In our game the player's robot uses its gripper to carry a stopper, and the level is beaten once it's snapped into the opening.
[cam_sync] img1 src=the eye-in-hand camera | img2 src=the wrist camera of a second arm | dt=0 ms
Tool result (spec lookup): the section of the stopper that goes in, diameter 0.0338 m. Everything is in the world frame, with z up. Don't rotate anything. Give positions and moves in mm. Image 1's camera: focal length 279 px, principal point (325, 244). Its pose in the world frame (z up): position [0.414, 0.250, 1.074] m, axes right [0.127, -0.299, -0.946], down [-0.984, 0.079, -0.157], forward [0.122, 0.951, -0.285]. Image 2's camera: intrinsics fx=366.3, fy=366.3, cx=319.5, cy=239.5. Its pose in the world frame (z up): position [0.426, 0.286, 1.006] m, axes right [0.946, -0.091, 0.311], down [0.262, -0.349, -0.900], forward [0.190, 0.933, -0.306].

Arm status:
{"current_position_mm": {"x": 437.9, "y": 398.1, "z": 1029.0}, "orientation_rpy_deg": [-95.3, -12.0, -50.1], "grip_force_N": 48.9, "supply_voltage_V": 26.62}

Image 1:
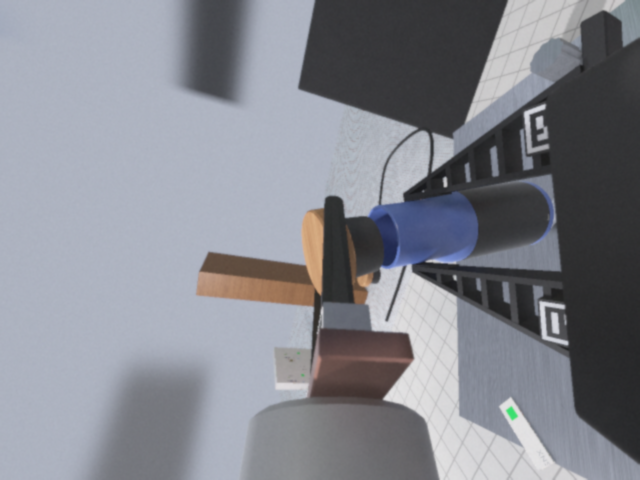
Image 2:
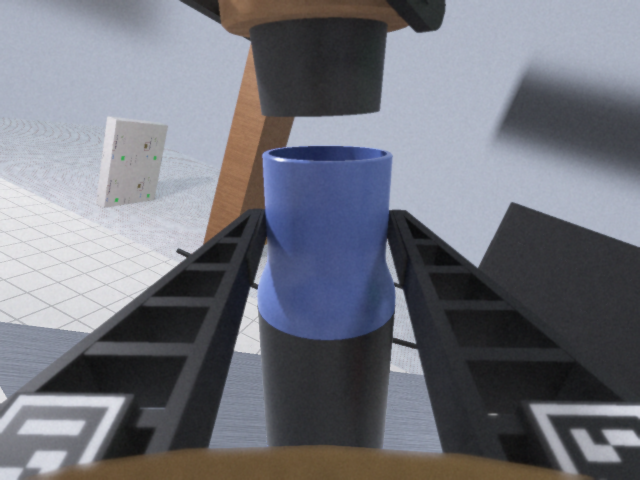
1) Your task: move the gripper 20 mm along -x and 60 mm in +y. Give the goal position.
{"x": 417.9, "y": 458.1, "z": 1029.0}
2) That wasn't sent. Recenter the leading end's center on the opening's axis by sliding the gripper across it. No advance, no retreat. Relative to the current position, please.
{"x": 2.3, "y": 4.3, "z": 0.8}
